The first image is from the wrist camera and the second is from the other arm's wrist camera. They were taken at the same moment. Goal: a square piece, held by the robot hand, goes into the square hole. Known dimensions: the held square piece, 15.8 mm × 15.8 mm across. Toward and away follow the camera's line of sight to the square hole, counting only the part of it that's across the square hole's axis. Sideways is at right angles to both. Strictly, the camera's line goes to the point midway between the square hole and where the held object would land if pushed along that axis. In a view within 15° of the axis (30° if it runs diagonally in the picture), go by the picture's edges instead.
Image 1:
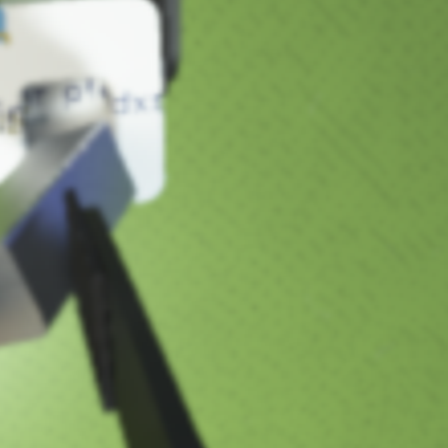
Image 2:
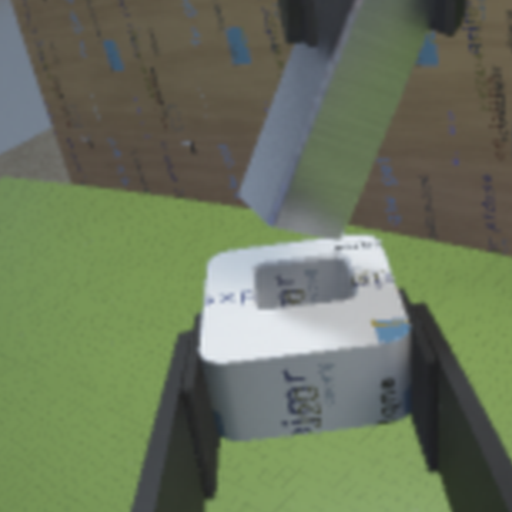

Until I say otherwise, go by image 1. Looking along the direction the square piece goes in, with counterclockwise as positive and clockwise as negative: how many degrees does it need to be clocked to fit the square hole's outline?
-21°

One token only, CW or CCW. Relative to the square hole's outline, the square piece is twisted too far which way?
CCW

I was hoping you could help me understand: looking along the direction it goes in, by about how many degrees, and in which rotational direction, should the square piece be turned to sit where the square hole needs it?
21° clockwise

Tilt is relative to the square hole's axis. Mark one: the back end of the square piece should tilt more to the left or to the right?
right

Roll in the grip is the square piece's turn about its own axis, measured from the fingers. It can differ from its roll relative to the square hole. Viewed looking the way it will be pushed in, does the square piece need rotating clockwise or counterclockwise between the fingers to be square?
clockwise

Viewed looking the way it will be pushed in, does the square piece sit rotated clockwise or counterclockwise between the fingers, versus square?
counterclockwise

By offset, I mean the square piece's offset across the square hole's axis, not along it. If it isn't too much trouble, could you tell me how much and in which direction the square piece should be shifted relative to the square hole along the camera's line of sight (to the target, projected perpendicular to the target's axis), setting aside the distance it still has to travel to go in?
5.3 mm toward the camera

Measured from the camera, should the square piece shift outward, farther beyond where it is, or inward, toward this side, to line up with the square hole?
Inward

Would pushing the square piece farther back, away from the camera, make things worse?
Yes
